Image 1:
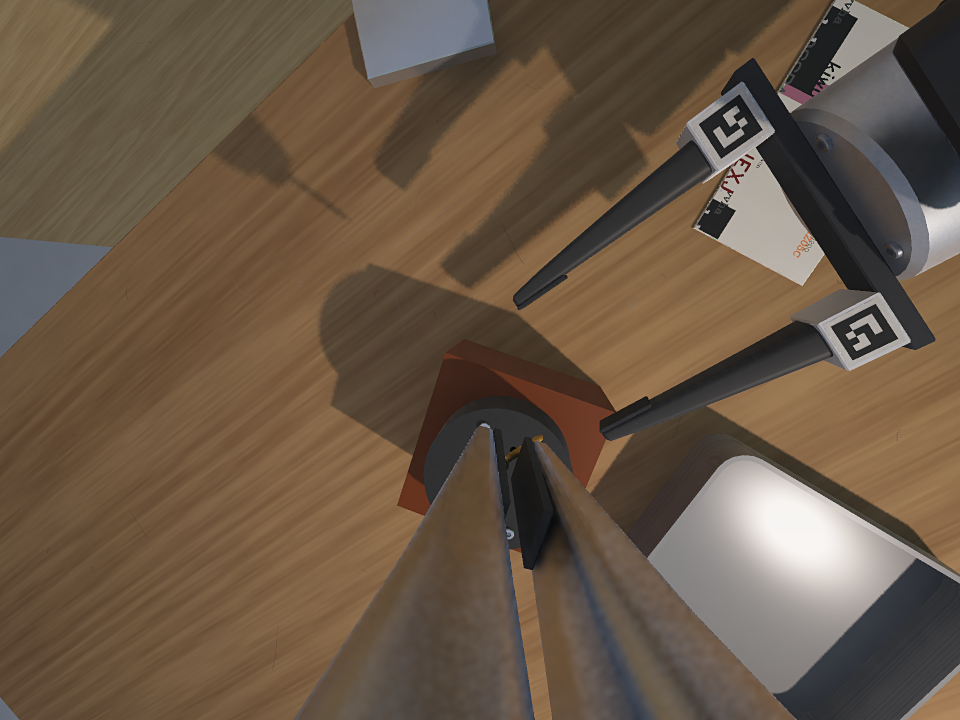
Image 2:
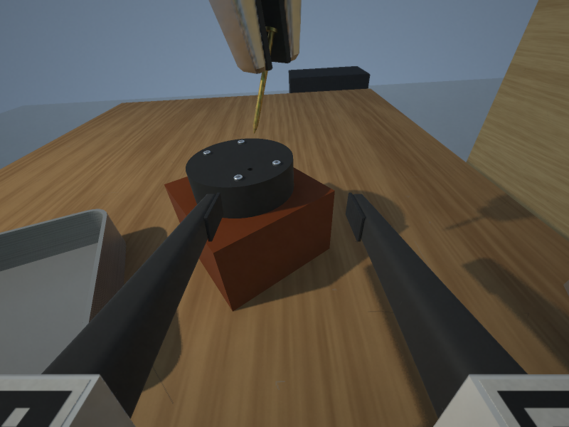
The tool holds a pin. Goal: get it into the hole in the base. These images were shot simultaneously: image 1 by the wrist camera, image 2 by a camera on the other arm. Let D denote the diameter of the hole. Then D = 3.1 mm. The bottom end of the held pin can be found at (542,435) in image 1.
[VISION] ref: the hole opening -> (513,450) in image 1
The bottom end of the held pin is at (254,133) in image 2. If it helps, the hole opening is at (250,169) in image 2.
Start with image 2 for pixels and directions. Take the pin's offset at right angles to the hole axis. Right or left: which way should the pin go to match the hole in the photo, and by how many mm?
Left, 4 mm
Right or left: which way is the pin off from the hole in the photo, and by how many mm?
Right, 4 mm
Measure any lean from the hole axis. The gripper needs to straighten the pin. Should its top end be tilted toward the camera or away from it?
toward
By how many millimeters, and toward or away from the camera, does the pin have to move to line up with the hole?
19 mm away from the camera.
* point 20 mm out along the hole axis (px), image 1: (510,471)
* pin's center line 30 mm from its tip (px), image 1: (508,458)
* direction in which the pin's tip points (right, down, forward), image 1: [0.44, -0.04, 0.90]
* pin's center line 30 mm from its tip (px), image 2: (268,49)
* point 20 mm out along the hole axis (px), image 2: (245,132)
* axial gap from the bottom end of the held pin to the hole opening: 26 mm
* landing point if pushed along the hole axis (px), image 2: (260,186)
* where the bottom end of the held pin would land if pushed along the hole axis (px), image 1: (541,413)
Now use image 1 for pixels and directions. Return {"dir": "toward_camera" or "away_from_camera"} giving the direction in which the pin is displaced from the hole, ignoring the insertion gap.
{"dir": "toward_camera"}
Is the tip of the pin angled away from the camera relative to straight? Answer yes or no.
yes
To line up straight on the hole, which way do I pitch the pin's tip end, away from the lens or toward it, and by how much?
Toward the lens, 6°
